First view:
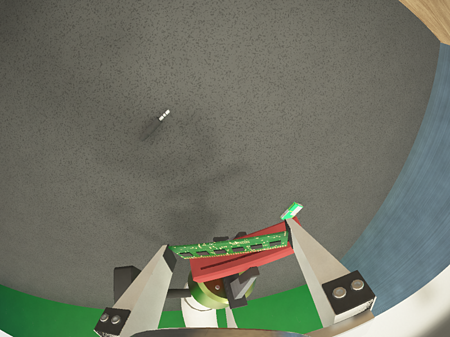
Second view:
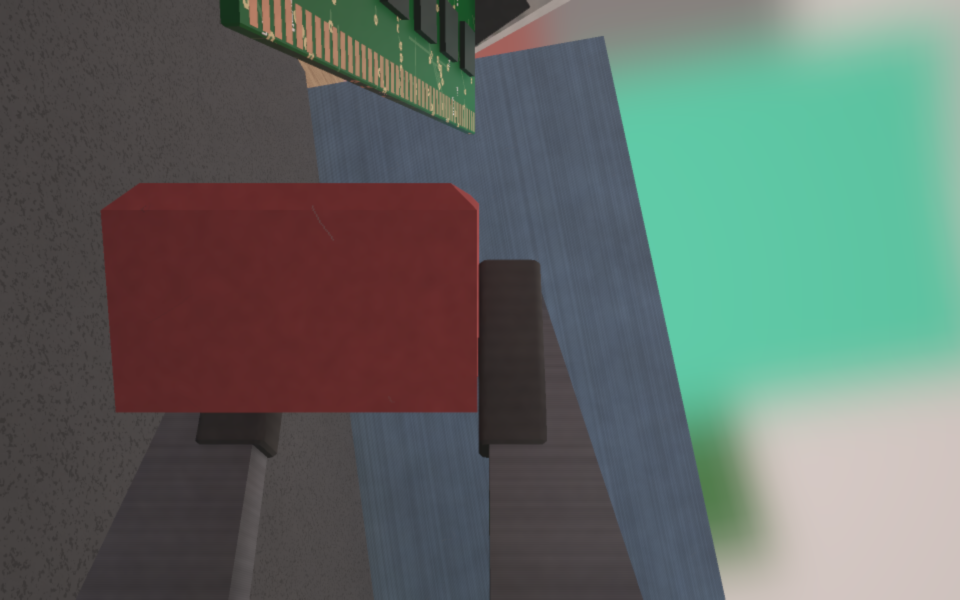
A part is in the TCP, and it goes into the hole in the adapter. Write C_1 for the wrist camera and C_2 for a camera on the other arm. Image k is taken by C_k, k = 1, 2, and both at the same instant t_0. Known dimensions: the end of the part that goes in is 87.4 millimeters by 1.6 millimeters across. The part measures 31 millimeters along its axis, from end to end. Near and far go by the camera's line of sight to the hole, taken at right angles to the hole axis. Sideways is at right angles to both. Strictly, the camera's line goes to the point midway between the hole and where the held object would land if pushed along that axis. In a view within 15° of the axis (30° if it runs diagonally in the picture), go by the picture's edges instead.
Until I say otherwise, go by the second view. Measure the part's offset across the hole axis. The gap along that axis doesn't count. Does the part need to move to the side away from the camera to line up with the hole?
Yes
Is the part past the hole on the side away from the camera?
No
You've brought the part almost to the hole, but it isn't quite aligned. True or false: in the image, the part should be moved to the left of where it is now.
False
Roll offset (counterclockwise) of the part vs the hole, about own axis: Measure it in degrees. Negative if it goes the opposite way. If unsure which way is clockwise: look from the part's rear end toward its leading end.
-11
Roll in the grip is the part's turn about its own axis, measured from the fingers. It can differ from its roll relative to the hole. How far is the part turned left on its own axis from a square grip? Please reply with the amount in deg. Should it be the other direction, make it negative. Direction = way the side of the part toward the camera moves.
5
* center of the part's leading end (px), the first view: (233, 253)
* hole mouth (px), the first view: (247, 255)
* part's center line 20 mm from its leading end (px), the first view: (228, 246)
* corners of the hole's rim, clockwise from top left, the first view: (201, 267), (293, 236), (294, 239), (202, 269)
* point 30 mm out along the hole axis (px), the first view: (242, 244)
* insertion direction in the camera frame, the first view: [0.24, 0.64, 0.73]
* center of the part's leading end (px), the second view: (404, 104)
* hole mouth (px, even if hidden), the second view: (421, 191)
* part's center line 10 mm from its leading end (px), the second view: (403, 27)
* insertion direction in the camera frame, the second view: [0.00, 0.99, 0.14]
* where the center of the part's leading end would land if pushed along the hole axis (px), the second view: (406, 190)
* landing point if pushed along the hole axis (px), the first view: (236, 257)
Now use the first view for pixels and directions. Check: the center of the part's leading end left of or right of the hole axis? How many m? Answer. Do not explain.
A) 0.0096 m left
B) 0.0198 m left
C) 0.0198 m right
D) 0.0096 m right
A
